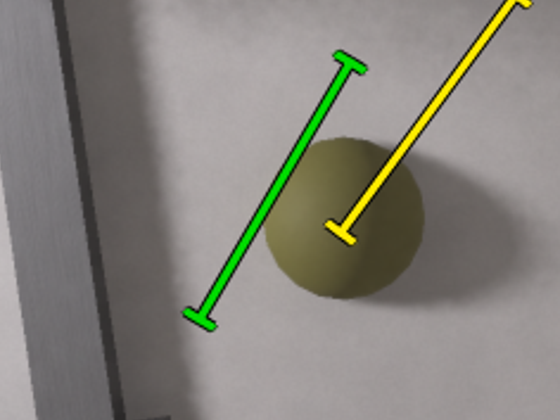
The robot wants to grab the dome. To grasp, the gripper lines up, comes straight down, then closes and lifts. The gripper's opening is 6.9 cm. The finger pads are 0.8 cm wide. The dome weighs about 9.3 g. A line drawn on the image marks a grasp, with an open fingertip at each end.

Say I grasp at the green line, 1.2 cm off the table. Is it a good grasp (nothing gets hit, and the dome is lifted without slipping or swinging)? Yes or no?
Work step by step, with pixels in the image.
Open fingertips: (199, 319) and (350, 62)
Way in: clear.
The fingers overlap it by 0.2 cm from their tips.
They only catch its edge, so the first finger pushes it aside.
Answer: No
